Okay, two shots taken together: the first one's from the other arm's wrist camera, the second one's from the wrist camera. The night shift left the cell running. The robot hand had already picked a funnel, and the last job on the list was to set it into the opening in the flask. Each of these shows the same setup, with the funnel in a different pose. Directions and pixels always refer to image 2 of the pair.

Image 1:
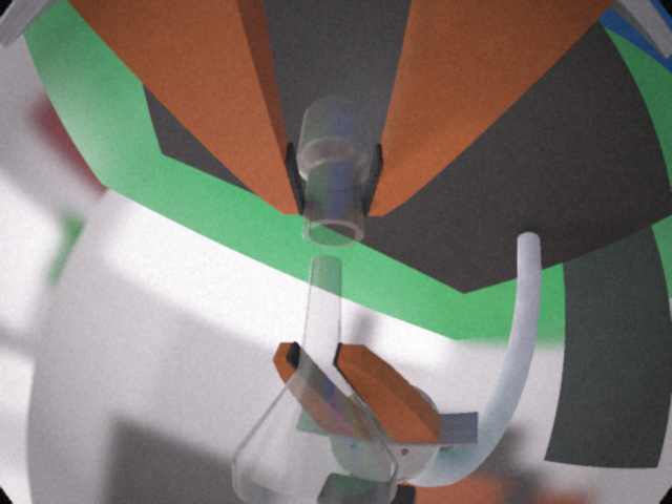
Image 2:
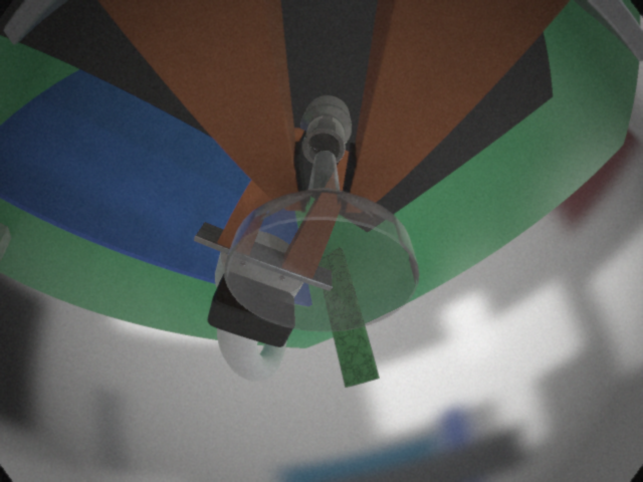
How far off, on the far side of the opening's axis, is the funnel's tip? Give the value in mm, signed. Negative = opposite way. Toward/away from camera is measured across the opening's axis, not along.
2.1
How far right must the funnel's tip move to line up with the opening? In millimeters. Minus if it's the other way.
-1.4

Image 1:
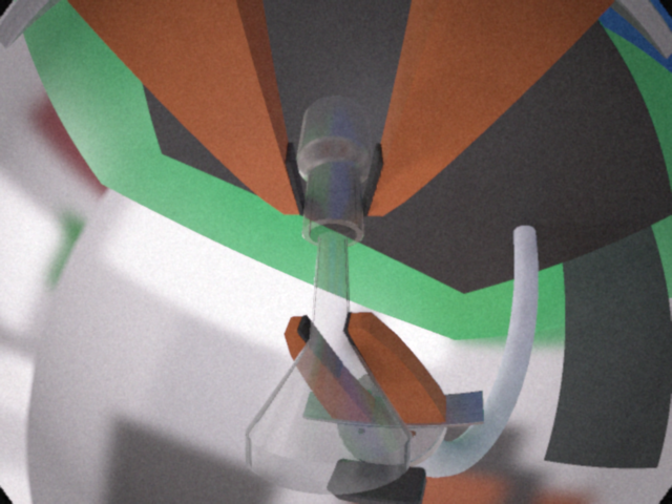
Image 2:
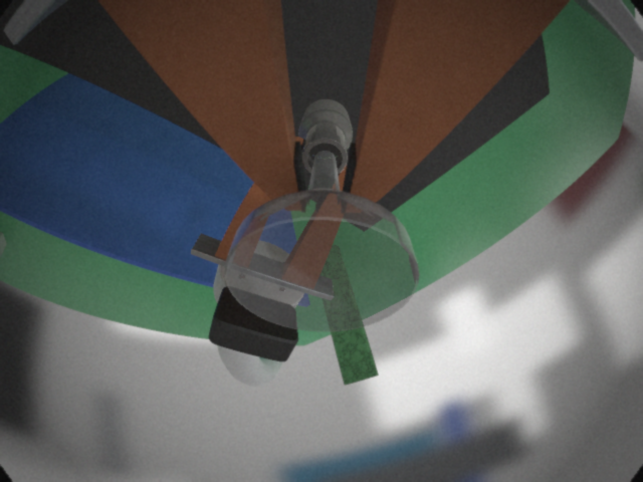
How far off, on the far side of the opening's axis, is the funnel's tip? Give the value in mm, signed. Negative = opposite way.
0.0
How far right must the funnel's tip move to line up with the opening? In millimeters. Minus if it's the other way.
0.0
